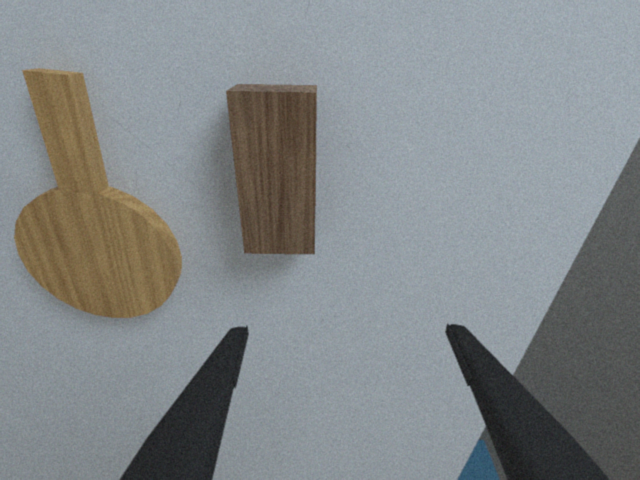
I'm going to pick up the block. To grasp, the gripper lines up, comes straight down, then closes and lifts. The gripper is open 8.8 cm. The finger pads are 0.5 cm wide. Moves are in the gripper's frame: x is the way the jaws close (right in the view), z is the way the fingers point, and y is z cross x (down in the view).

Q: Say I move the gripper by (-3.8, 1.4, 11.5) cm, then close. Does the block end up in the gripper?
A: Yes.

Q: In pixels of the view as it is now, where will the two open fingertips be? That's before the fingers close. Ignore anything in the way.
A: (227, 232) and (343, 230)
